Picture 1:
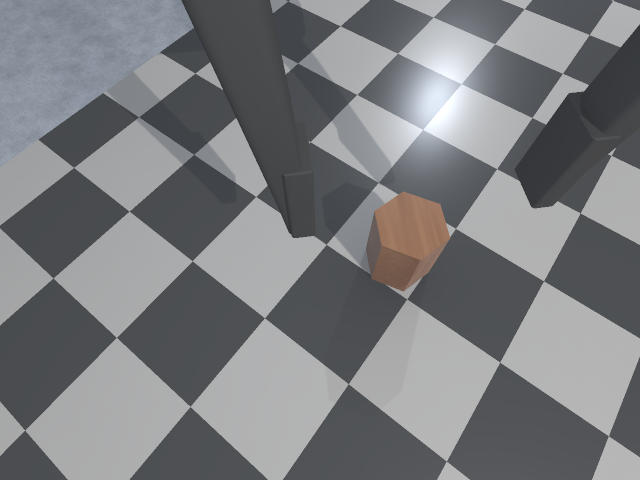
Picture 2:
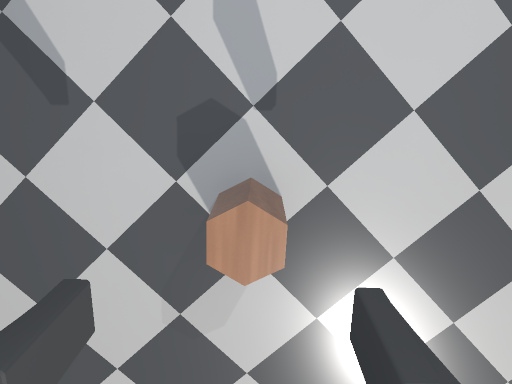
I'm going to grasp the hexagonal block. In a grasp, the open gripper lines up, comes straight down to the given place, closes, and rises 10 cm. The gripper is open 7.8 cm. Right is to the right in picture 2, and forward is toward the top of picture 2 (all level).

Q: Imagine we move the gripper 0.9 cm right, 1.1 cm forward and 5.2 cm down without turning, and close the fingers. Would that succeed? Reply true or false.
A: true
